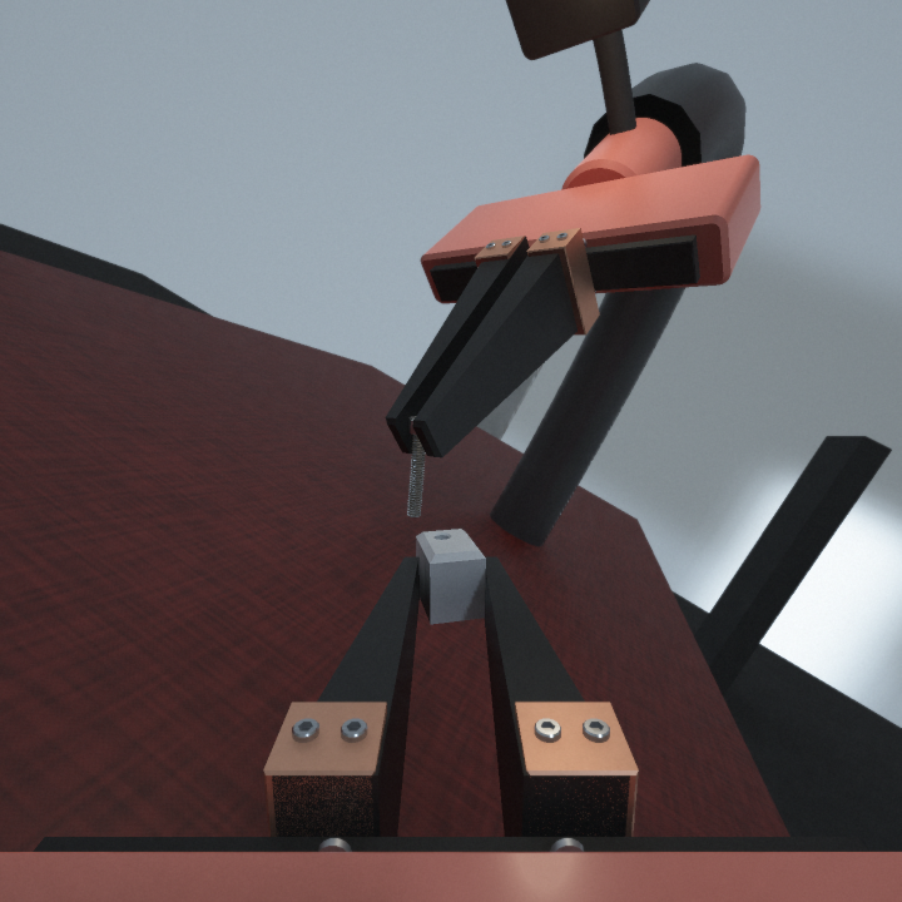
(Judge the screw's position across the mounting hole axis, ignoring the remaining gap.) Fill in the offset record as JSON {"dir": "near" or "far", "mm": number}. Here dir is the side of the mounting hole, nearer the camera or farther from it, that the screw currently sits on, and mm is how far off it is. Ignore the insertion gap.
{"dir": "far", "mm": 8}
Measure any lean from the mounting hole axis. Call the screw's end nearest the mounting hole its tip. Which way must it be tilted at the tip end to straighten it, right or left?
right
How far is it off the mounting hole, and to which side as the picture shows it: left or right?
10 mm to the left
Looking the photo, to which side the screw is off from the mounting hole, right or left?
Left
